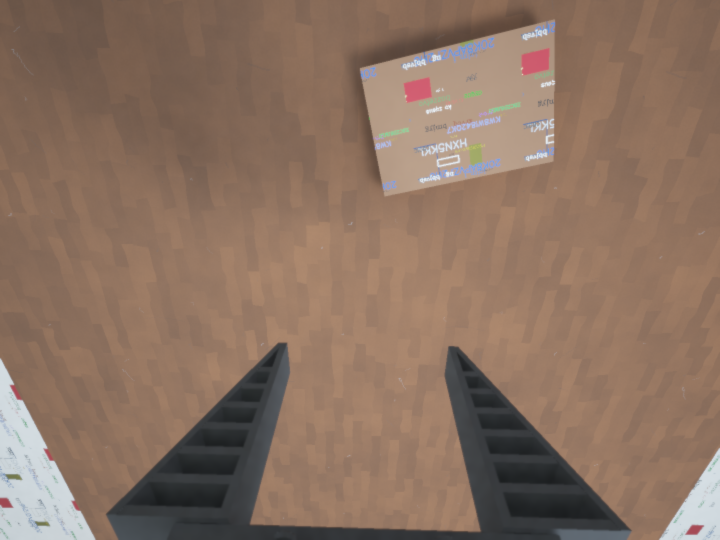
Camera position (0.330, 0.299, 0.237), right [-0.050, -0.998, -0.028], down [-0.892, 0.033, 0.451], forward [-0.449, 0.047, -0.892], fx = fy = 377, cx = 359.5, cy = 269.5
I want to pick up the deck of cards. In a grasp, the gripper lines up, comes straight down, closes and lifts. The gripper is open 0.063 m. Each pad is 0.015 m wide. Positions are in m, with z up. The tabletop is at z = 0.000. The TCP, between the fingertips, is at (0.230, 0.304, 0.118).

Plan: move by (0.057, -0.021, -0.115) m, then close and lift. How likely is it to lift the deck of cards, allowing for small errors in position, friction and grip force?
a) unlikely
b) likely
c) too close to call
a

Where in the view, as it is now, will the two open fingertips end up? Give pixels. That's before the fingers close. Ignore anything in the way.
(347, 156) and (452, 157)

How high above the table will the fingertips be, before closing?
0.003 m

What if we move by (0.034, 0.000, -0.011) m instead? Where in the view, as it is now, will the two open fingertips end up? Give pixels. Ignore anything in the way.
(282, 268) and (445, 271)

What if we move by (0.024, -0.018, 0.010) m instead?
(324, 320) and (508, 324)

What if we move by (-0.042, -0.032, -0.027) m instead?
(372, 386) and (496, 389)

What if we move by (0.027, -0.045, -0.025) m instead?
(397, 266) and (548, 268)
